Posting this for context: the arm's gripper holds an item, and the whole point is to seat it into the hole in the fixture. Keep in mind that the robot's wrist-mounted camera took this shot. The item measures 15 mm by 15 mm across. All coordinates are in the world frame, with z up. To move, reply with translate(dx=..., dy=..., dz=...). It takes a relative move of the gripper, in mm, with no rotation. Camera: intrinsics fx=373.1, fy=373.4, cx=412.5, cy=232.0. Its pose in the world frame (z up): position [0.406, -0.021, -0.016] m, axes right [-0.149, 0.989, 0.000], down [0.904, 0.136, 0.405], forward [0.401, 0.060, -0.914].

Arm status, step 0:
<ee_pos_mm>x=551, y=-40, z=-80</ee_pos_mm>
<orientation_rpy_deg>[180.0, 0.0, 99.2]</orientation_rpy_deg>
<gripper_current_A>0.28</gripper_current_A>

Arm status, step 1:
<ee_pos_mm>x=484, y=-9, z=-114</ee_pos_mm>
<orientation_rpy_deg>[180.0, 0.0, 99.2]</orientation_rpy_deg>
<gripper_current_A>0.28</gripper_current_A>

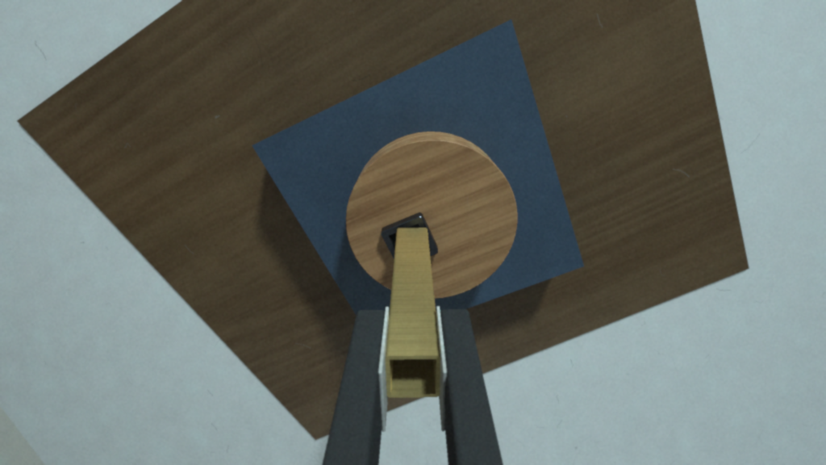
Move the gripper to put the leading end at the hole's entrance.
translate(dx=2, dy=-1, dz=-3)
